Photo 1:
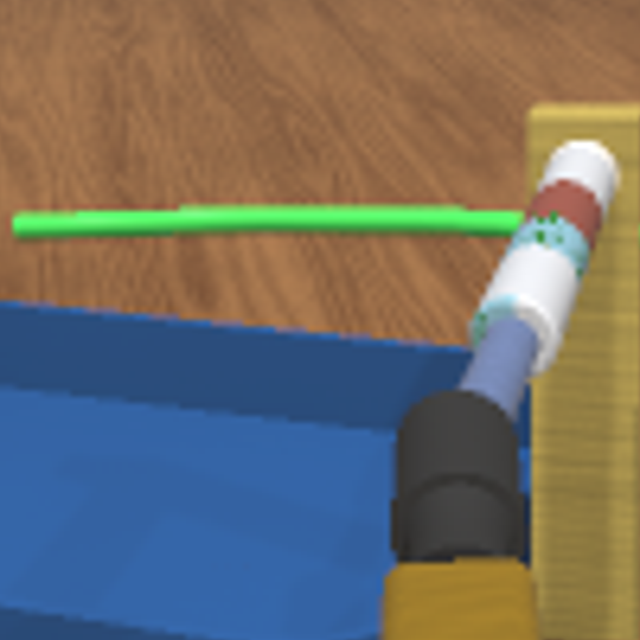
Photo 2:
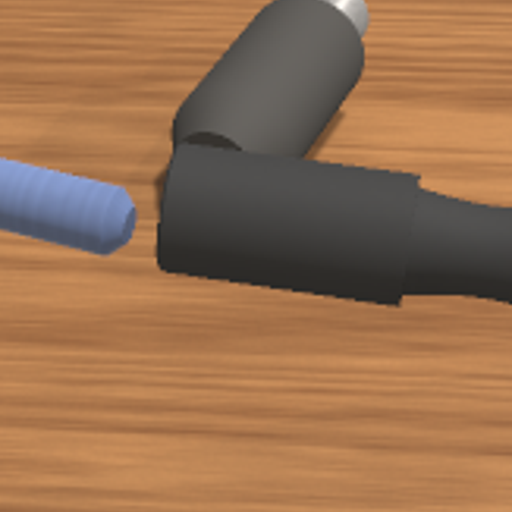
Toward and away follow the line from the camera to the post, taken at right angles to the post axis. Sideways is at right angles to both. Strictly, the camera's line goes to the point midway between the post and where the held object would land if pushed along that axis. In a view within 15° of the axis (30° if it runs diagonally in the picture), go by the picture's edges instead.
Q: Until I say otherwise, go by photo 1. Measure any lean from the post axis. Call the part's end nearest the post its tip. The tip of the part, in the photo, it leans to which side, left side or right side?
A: left
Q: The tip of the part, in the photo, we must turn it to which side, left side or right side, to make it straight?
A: right
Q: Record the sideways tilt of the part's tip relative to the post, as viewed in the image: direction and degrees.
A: Left, 9°
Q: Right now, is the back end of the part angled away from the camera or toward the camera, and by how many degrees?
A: Toward the camera, 4 degrees
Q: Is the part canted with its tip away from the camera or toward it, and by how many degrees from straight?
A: Tip away from the camera, 4°
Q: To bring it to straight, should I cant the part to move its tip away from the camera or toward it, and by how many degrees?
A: Tip toward the camera, 4°
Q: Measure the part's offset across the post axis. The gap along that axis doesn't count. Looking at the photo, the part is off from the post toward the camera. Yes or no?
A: Yes
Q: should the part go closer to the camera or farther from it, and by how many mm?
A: farther from the camera, 2 mm
